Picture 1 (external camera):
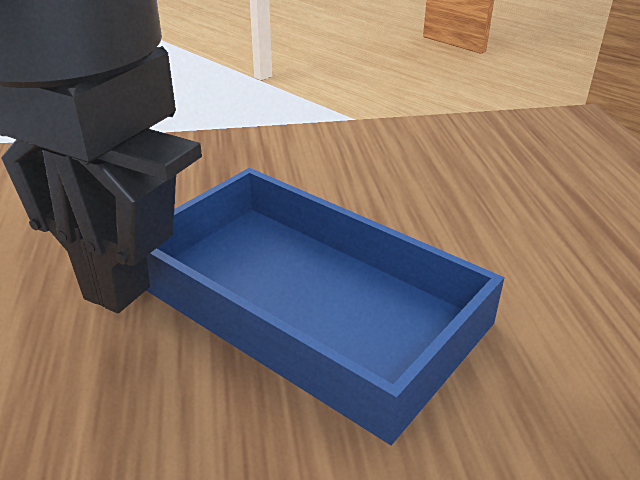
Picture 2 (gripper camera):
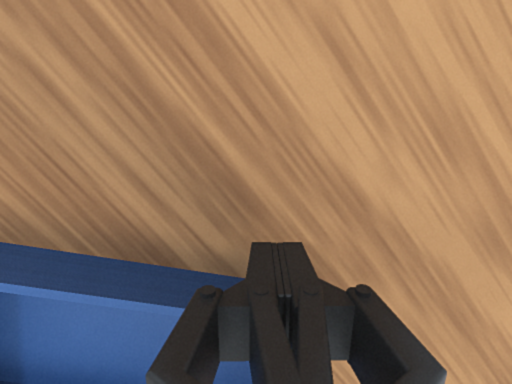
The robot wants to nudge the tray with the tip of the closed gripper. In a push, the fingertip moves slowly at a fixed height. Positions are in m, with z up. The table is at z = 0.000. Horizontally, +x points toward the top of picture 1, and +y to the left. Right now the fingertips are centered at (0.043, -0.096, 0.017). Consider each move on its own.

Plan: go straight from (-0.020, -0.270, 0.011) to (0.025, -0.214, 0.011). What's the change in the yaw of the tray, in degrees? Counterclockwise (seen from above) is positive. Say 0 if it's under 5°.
0

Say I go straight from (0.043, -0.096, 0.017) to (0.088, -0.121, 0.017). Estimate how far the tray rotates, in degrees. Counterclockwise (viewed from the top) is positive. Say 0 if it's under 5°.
-25

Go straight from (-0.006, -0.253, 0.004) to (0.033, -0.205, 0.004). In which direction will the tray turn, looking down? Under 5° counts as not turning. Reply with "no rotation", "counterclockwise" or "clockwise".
no rotation

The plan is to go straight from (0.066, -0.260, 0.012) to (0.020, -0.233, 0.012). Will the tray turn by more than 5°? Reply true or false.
true

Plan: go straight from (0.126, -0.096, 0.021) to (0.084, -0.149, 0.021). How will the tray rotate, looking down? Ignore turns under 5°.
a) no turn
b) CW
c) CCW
a
